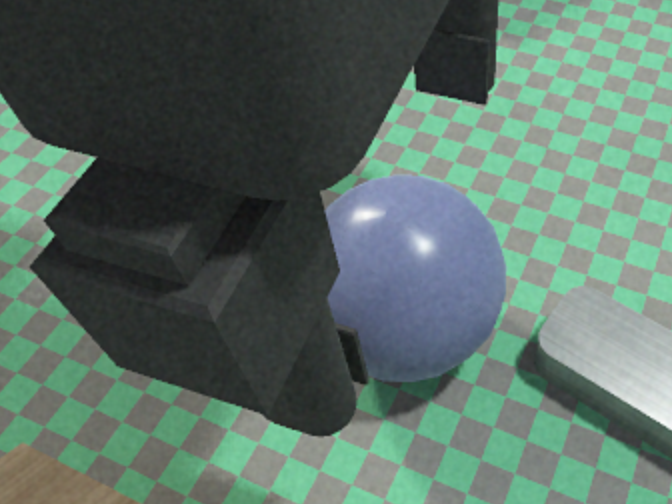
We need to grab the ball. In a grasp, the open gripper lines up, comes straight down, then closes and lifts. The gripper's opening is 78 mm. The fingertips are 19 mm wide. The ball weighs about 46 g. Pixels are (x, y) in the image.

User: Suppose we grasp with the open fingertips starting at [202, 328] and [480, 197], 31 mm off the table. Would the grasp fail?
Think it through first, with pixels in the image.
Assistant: Way in: clear.
The fingers overlap it by 21 mm from their tips.
Width at the pads: 50 mm
Once gripped, the pads press on it about 10° from head-on.
Weight: about 46 g
Center of mass: [403, 277], 9 mm horizontally from the middle of where it's gripped
The pads can hold that.
Answer: No
